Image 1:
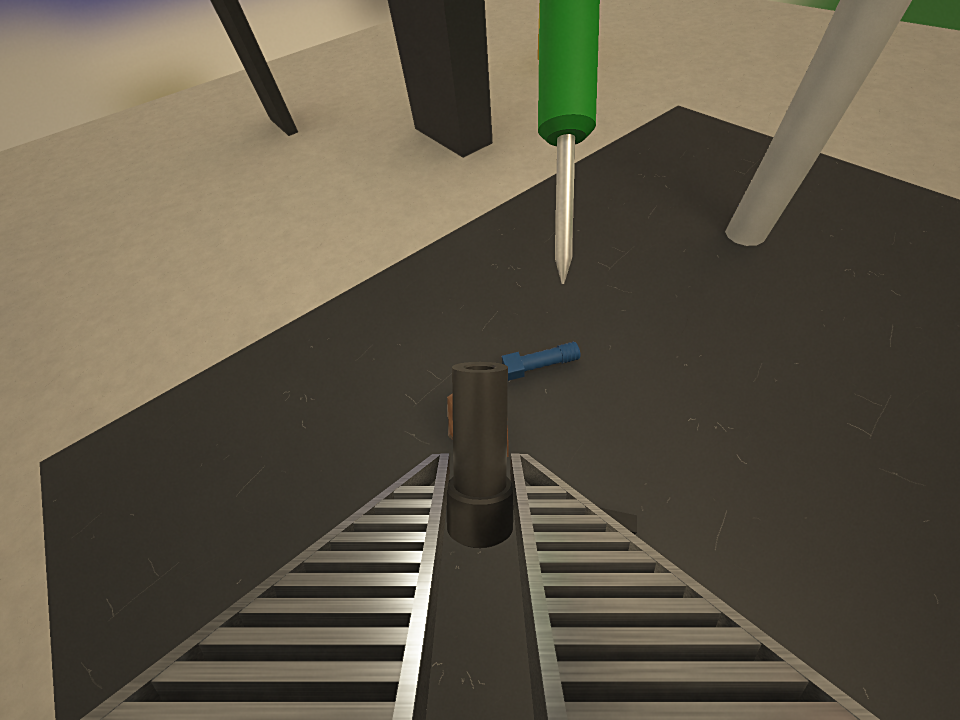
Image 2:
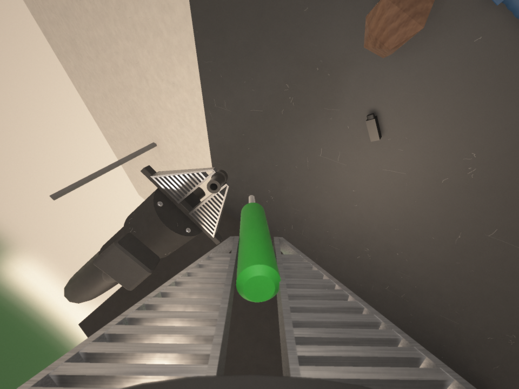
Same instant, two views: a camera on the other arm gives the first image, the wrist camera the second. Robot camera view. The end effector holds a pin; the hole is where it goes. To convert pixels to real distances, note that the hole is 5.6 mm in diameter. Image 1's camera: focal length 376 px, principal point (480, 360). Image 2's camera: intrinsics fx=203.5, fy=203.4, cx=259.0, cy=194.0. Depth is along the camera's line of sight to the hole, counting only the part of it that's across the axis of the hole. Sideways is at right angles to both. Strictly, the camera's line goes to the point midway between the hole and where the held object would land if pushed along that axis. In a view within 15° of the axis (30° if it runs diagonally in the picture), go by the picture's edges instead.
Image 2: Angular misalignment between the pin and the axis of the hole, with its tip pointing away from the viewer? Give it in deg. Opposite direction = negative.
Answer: +3
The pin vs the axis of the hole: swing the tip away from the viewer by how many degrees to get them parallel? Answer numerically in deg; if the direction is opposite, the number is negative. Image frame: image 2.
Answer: -3
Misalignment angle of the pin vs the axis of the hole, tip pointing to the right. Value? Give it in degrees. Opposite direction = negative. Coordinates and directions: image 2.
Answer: -1
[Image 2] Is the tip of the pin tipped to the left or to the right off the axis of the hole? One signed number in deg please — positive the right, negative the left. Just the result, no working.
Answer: -1
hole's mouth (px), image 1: (480, 366)
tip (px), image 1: (562, 284)
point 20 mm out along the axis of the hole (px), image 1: (480, 258)
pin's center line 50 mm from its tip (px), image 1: (568, 56)
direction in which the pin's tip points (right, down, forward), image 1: [0.00, 0.99, 0.12]
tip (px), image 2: (251, 195)
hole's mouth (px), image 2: (213, 186)
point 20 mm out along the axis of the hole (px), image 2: (208, 195)
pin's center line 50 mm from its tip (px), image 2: (253, 225)
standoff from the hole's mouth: 16.0 mm
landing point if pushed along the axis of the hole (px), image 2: (251, 188)
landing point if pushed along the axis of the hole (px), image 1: (560, 349)
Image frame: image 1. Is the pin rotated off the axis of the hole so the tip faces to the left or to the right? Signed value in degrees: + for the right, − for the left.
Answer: +1
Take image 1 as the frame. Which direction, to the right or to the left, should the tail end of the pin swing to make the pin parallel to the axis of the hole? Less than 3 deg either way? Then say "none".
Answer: none
